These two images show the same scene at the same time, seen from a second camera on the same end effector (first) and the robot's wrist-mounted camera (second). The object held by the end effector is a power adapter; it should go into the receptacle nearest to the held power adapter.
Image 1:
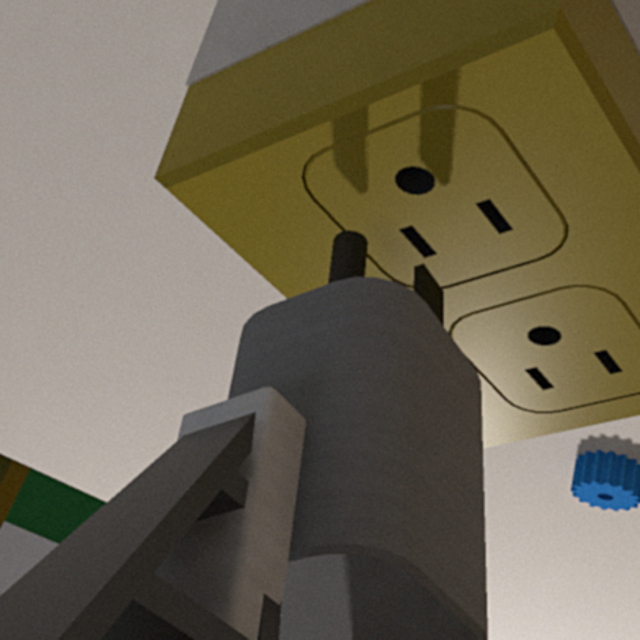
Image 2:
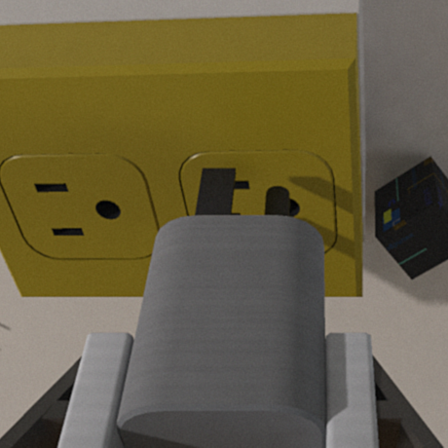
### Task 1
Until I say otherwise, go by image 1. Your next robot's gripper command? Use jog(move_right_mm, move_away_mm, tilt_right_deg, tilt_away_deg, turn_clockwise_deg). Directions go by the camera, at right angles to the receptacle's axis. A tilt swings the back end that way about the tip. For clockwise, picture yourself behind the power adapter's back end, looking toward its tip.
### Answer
jog(7.7, -6.5, -4, 7, -4)
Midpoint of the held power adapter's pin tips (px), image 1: (372, 268)
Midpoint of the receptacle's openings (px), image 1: (437, 207)
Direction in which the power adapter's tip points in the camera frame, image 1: [0.00, -0.71, 0.71]
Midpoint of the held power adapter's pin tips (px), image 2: (248, 192)
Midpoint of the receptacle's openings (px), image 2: (260, 208)
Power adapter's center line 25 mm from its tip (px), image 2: (238, 295)
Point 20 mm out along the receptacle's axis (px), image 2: (247, 274)
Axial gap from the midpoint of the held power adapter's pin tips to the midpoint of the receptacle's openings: 7.3 mm
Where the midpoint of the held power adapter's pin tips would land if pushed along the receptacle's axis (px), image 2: (253, 170)
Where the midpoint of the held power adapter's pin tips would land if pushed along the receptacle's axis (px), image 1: (378, 229)
